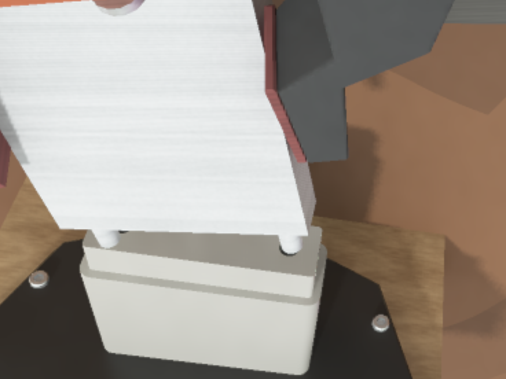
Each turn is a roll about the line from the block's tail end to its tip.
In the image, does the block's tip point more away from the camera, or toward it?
Away
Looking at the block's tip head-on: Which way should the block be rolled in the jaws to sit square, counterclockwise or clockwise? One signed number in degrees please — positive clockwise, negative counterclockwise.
8
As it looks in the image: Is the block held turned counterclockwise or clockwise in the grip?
Clockwise
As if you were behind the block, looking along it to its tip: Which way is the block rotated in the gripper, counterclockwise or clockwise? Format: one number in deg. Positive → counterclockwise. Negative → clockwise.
-8
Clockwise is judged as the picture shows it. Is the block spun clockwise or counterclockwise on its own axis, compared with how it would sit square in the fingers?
Clockwise
